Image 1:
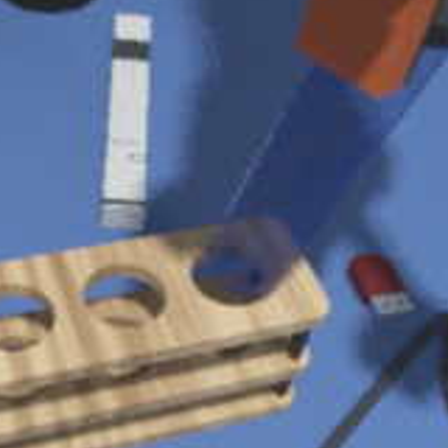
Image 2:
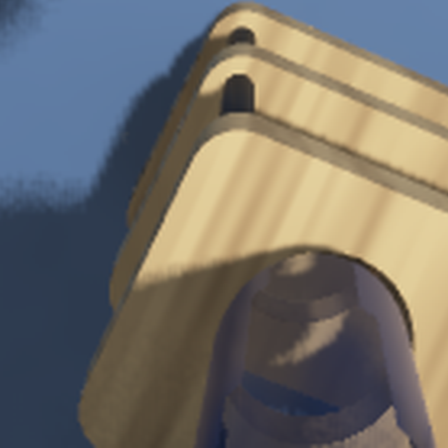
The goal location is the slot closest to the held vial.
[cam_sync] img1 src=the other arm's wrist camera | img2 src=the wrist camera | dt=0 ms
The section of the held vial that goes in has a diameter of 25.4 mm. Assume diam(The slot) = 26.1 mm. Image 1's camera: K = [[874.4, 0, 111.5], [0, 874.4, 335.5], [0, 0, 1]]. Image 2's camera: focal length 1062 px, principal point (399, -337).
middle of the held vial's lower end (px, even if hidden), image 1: (243, 264)
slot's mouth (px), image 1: (230, 275)
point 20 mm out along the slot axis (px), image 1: (241, 230)
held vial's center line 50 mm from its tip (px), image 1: (310, 160)
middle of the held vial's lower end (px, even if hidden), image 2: (311, 359)
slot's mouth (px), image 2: (318, 349)
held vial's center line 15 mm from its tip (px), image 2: (312, 414)
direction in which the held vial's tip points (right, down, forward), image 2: [-0.09, 0.22, 0.97]
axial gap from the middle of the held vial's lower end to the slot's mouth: 6.5 mm
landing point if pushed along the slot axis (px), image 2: (309, 327)
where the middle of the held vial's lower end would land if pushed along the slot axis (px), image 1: (239, 278)
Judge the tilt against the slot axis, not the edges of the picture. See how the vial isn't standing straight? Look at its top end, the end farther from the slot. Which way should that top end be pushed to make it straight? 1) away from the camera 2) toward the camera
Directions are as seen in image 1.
1
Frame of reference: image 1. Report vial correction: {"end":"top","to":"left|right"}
{"end":"top","to":"left"}
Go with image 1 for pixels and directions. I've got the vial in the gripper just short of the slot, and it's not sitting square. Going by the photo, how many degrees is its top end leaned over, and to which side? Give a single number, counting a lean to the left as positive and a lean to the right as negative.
-12°
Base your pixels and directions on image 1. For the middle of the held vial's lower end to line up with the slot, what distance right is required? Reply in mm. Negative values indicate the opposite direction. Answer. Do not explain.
-3.1
